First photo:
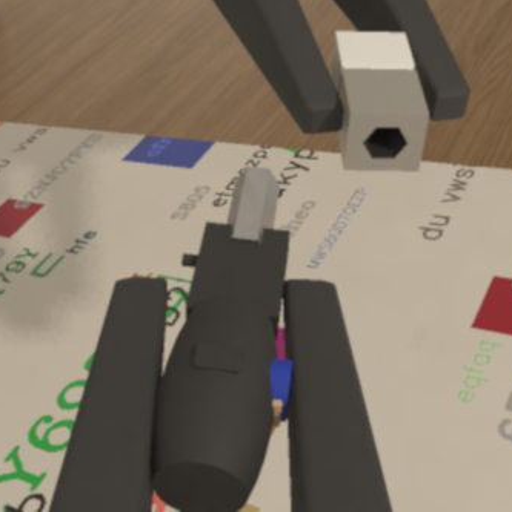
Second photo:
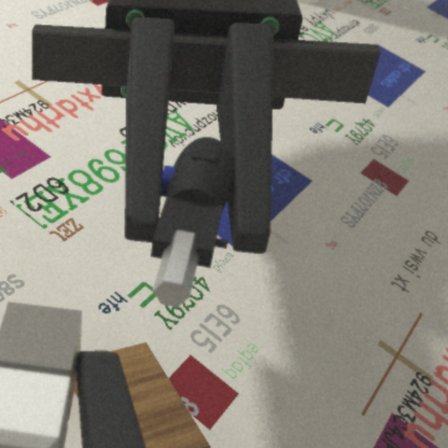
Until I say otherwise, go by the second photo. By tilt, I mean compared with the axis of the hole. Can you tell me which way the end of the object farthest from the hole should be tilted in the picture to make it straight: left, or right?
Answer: Left

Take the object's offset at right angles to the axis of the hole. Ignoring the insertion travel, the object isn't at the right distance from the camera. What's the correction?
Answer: Move it farther from the camera.

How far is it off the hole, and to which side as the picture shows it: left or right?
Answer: 18.2 mm to the right

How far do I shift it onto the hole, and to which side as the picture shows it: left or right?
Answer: 18.2 mm to the left

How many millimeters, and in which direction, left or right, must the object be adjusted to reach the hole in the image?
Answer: 18.2 mm, left
